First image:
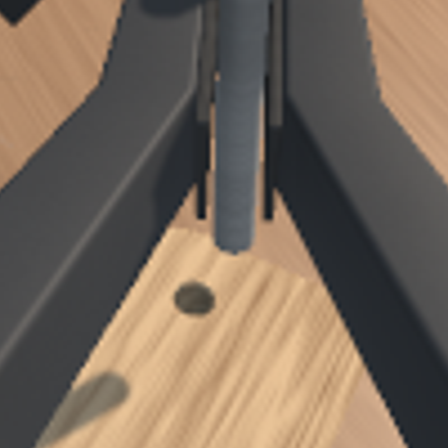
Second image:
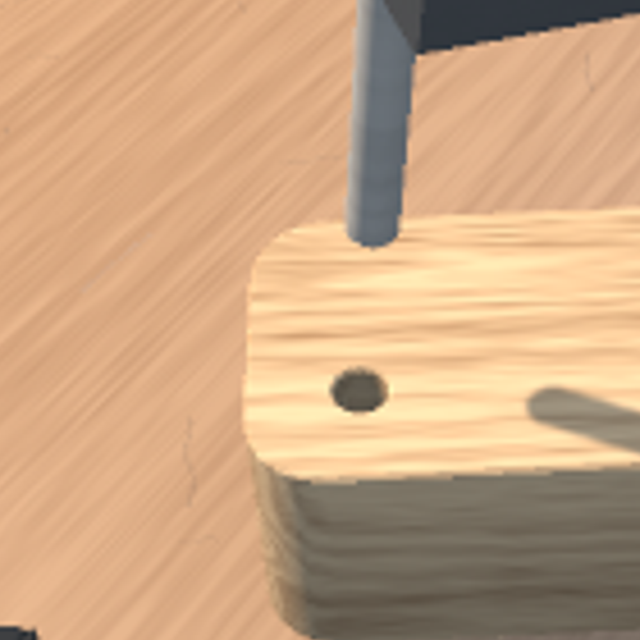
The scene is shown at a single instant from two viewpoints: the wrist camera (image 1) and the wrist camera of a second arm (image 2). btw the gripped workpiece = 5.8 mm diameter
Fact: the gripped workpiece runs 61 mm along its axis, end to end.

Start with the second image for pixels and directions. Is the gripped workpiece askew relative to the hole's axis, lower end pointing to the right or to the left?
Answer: left

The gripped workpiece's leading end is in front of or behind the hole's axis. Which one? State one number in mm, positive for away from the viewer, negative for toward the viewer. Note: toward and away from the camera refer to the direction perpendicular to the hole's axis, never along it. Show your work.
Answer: The second image: lower end at (372, 230), hole at (361, 389)
The first image: lower end at (233, 240), hole at (193, 298)
Let g be the gap along the axis, d the offset away from the second image's camera, and s the offset to the right in the second image
s ≈ 2.3 mm
In the second image it looks 16.5 mm out along the axis: 0.67 g + 0.74 d - 0.01 s = 16.5
In the first image it looks 3.3 mm across the axis (right is positive): 0.98 d - 0.19 s = 3.3
Solving: g = 20.4 mm, d = 3.8 mm
Final answer: 3.8

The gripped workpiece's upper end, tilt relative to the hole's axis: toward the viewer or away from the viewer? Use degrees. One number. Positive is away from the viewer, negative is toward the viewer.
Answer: -7
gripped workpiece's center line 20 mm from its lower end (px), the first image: (237, 149)
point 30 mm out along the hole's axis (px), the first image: (225, 175)
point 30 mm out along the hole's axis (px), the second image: (346, 188)
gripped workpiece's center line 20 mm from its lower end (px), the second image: (381, 97)
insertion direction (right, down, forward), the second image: [0.01, 0.73, 0.68]
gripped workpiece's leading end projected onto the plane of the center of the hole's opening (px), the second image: (380, 362)
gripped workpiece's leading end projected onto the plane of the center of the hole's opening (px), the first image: (210, 319)
